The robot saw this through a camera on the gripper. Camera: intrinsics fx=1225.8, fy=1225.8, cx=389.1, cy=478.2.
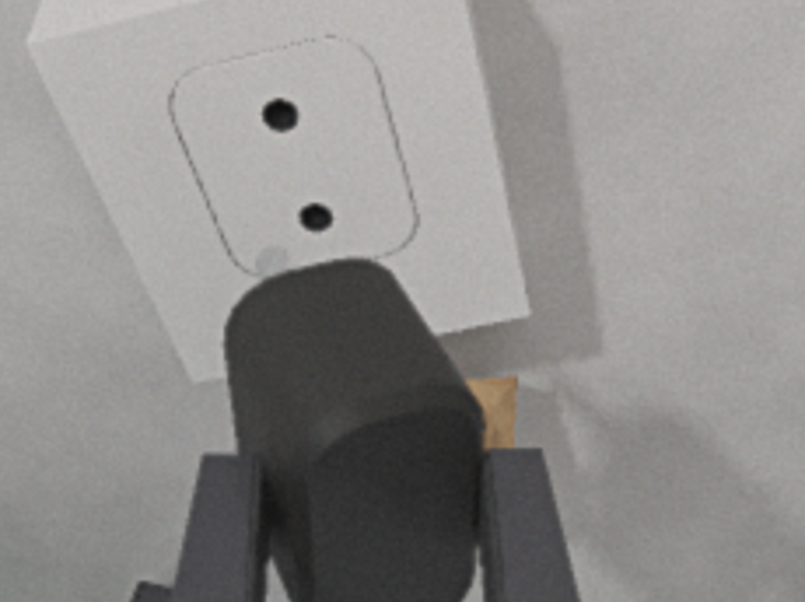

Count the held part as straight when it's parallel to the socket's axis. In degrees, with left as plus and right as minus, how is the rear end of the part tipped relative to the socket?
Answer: -20°
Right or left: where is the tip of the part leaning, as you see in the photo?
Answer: left
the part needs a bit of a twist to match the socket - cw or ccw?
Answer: ccw
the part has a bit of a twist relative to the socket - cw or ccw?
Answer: cw
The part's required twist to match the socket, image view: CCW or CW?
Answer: CCW
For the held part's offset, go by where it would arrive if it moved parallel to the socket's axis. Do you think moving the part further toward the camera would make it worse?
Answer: Yes
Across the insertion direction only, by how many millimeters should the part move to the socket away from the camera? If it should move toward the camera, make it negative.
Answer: +3 mm
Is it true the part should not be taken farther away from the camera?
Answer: No
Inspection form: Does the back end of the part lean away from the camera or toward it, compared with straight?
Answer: The back end leans 4° toward the camera.
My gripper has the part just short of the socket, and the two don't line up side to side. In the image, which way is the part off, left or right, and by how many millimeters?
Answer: Left, 2 mm
